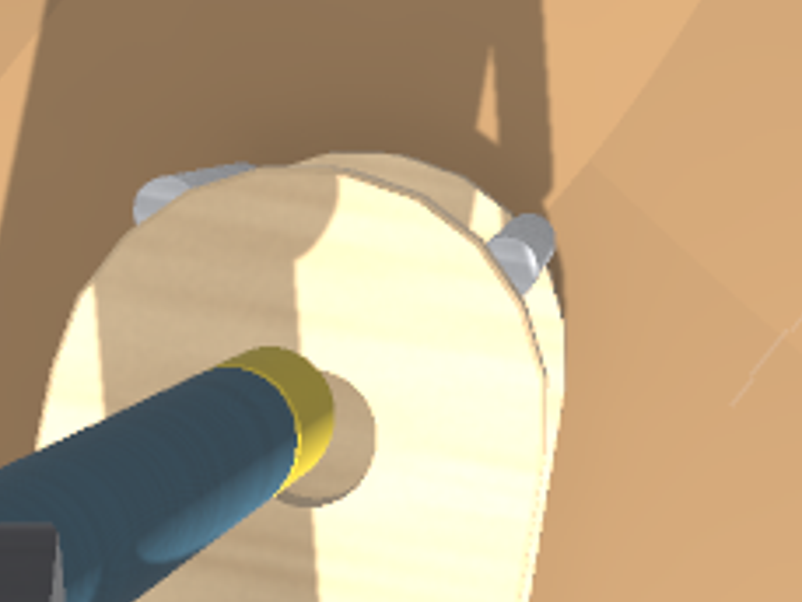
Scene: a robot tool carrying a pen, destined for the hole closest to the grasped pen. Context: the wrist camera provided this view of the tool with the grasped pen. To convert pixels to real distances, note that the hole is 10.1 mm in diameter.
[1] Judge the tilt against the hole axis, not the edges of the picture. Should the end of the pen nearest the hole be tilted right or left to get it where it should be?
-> left
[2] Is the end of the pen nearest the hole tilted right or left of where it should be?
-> right
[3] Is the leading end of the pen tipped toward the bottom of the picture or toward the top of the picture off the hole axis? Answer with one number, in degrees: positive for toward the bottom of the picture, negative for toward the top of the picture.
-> 0
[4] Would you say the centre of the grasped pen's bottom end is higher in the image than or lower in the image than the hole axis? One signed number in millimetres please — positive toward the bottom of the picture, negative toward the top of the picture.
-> -3.1
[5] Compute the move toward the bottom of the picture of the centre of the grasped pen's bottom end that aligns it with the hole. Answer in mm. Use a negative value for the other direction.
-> 3.1
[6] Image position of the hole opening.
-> [309, 438]
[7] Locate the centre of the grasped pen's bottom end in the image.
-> [272, 413]
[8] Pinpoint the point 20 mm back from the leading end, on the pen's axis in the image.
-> [200, 456]
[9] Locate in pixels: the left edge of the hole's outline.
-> [243, 437]
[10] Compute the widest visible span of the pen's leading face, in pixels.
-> 108
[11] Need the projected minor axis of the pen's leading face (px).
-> 102
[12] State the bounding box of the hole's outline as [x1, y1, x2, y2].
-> [243, 369, 376, 507]
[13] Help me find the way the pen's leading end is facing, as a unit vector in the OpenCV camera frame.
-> [0.10, 0.15, 0.98]
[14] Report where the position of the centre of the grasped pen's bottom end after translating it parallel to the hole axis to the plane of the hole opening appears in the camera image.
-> [292, 395]
